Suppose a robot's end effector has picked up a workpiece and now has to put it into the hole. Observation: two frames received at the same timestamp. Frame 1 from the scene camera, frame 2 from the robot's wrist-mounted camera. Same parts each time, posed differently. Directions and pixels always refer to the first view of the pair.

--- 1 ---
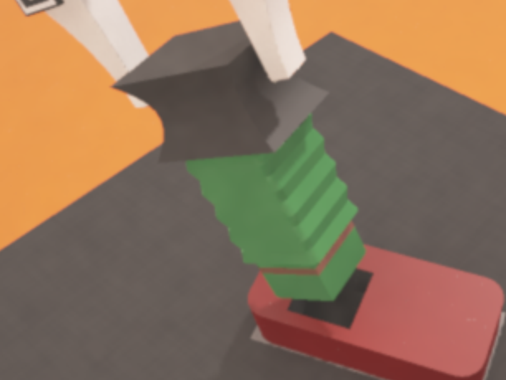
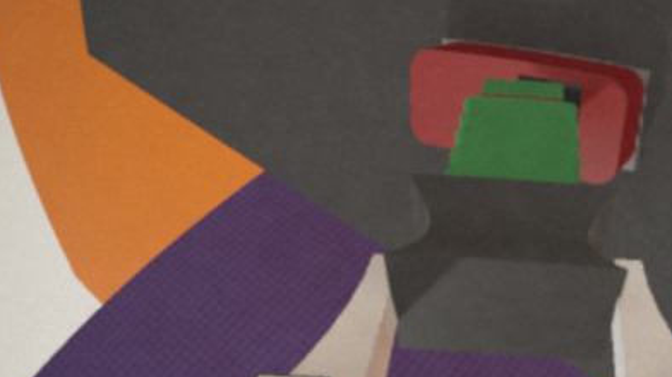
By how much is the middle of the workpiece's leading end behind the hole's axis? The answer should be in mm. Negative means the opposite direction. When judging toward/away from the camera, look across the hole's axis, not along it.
-4.6
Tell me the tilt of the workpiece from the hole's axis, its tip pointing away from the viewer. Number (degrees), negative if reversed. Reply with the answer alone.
-25
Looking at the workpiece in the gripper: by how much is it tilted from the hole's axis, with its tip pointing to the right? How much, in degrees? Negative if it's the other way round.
13
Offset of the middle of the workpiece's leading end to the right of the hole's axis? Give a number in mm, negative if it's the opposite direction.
-1.7
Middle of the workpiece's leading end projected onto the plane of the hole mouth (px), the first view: (328, 302)

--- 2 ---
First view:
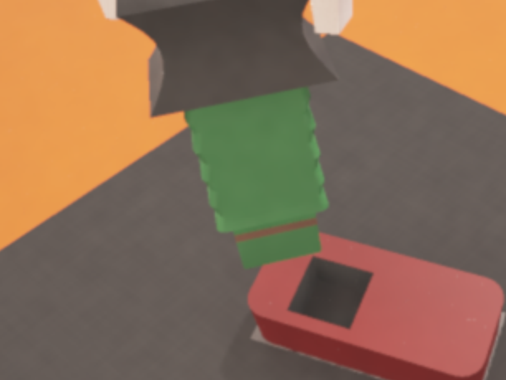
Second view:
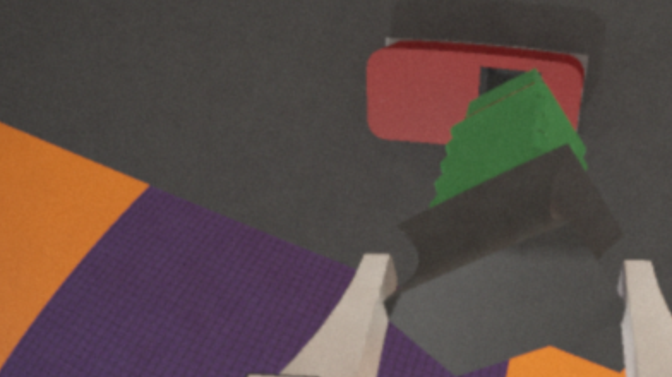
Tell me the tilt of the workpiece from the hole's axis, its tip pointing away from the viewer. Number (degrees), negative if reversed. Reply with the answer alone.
-14
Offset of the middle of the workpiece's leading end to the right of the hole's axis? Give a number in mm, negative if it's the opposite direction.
-13.4
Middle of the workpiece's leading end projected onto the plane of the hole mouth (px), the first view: (297, 299)

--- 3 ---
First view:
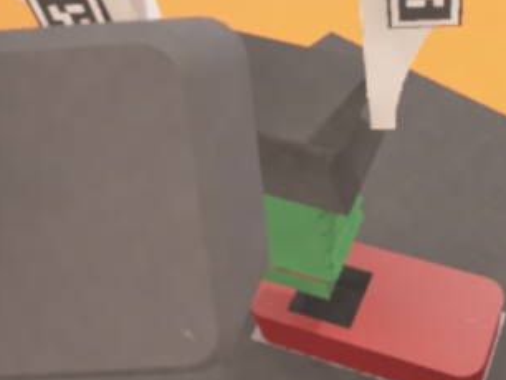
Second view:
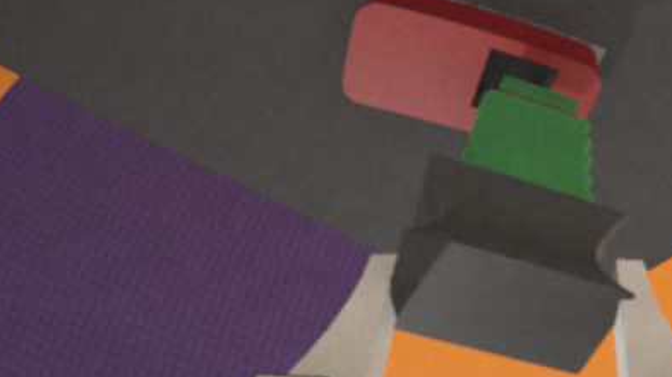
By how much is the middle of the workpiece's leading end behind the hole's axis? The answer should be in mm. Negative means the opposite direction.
3.9
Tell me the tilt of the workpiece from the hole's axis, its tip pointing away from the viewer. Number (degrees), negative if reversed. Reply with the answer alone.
1
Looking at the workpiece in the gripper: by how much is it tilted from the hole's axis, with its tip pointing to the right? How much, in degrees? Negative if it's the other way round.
-2
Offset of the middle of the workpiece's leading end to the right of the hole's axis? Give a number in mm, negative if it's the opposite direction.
-5.5
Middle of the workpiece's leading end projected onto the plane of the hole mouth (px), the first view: (315, 286)

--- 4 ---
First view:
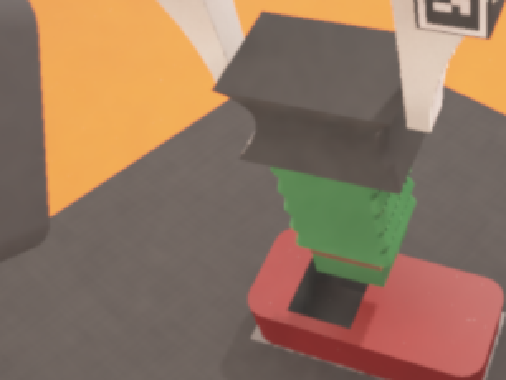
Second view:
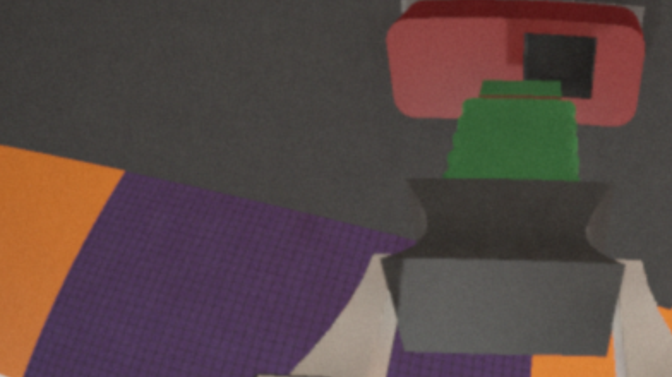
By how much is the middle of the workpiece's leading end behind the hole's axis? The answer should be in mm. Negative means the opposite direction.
2.3
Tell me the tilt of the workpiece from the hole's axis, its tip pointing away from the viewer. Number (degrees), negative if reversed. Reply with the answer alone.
-1
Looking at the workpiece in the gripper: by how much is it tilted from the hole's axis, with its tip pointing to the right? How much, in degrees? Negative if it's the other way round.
3
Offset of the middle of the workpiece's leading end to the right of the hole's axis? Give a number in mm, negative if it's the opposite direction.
14.8
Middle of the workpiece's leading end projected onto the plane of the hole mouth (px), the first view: (366, 279)

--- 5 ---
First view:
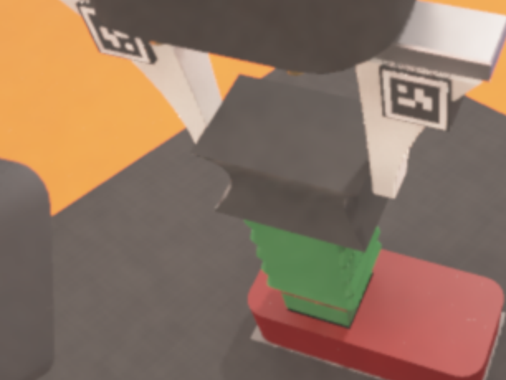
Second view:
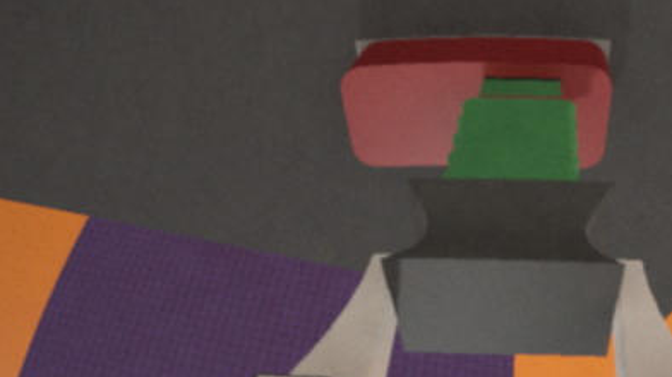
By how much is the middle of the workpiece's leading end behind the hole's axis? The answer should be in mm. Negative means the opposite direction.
0.0
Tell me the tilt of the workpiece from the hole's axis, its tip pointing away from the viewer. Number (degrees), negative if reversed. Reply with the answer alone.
0
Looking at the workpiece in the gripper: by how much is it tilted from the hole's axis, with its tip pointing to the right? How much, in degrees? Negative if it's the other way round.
0
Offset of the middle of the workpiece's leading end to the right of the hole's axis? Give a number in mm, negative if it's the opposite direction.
0.0
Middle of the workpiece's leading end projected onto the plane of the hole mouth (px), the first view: (330, 291)

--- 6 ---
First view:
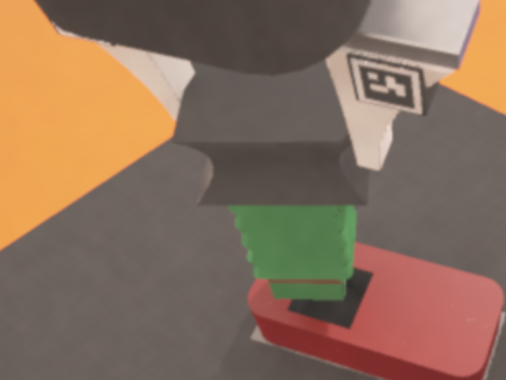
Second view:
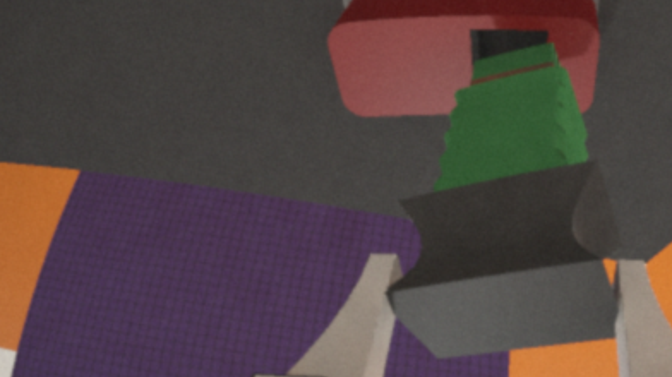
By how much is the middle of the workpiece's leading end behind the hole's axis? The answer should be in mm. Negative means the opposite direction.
3.8
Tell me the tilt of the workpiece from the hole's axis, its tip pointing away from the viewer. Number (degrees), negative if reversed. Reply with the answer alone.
0
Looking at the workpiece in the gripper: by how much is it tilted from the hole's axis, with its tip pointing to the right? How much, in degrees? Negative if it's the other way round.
-1
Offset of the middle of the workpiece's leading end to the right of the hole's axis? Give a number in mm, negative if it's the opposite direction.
-5.1
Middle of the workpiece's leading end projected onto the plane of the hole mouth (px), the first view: (316, 286)
